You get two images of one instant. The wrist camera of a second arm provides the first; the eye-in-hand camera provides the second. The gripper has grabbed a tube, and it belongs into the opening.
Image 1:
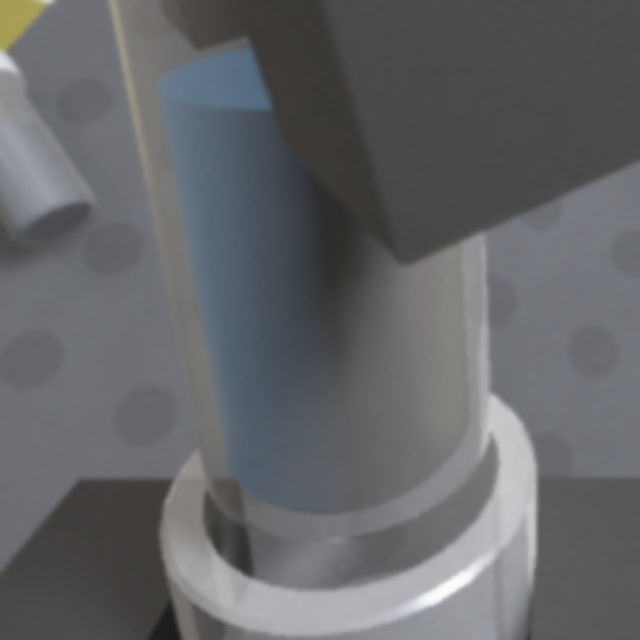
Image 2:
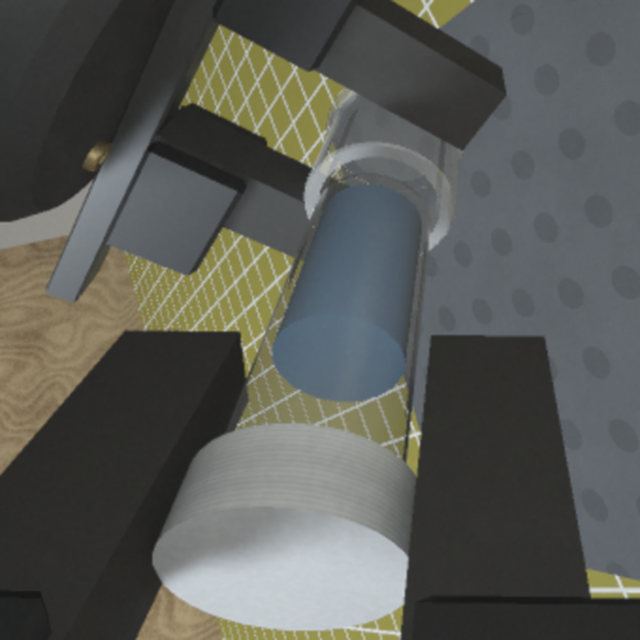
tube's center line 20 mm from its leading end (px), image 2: (348, 322)
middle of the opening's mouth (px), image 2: (379, 207)
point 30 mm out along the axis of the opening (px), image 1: (307, 31)
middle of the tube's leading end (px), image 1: (354, 444)
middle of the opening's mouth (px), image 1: (357, 469)
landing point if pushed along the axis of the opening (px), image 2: (376, 206)
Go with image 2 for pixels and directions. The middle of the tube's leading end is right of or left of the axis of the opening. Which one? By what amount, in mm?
0.5 mm left
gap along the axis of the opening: 2.5 mm
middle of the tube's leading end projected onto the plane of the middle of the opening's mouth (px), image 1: (358, 474)
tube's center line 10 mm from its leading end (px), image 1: (340, 313)
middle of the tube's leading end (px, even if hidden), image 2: (373, 217)
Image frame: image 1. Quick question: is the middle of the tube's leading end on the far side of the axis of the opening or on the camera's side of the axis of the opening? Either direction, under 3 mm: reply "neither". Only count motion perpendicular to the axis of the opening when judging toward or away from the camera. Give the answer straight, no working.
neither
